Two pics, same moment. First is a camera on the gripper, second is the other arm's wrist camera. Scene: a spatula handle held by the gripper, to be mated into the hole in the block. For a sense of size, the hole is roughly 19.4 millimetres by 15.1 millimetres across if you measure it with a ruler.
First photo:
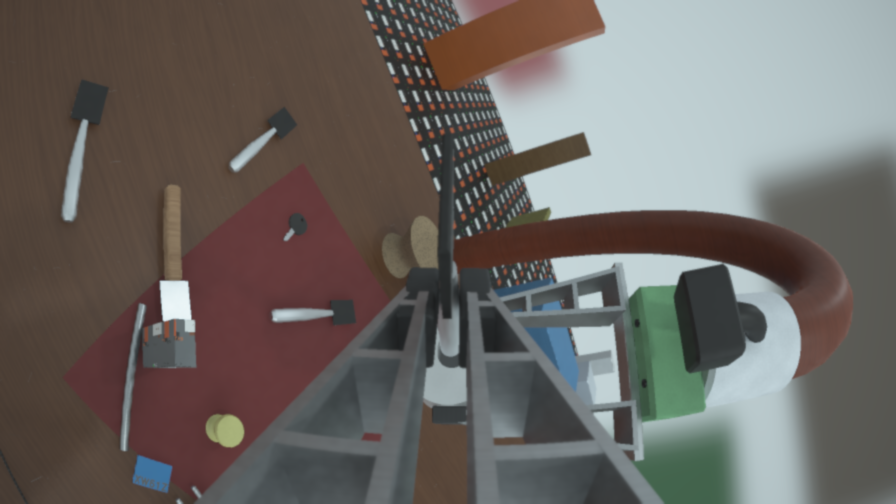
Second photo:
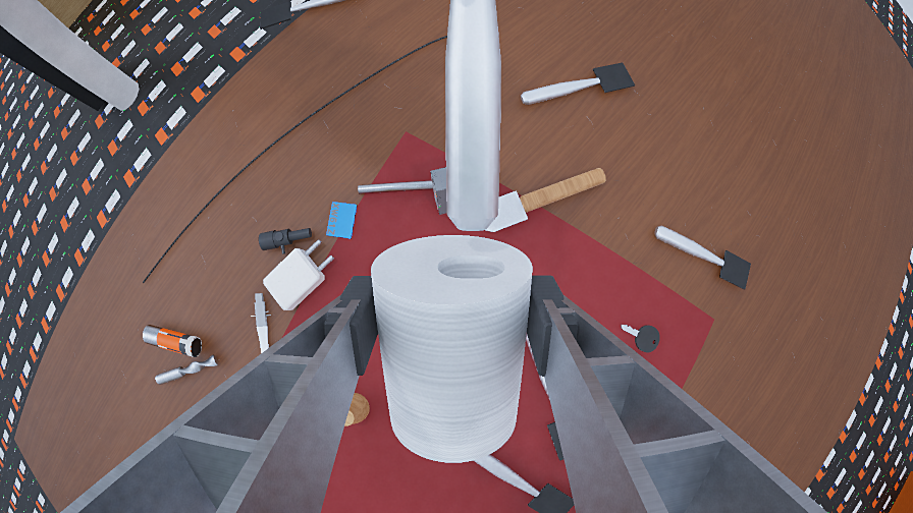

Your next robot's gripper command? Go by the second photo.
It's lined up and straight, so slide it straight in.

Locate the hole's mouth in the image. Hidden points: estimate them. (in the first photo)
(451, 350)

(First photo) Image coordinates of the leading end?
(450, 344)

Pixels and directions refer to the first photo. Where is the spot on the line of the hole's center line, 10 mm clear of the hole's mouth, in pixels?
(451, 345)

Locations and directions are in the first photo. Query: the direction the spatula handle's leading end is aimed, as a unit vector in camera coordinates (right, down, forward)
[0.01, 0.46, 0.89]

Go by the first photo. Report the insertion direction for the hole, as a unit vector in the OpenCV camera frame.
[0.01, 0.46, 0.89]

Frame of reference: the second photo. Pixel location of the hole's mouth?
(471, 266)

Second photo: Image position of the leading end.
(472, 227)

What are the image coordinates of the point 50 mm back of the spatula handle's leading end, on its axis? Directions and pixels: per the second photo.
(473, 41)

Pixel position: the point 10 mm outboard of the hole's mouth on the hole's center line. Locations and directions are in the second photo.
(471, 233)

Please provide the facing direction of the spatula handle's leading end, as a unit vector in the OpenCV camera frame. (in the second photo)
[0.00, 0.92, 0.40]

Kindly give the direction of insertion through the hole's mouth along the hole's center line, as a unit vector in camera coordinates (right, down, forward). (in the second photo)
[0.00, 0.92, 0.40]

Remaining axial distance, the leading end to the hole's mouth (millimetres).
11.7 mm

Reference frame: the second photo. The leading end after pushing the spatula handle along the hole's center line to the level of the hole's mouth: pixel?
(472, 265)

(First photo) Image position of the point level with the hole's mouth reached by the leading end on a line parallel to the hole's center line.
(450, 349)
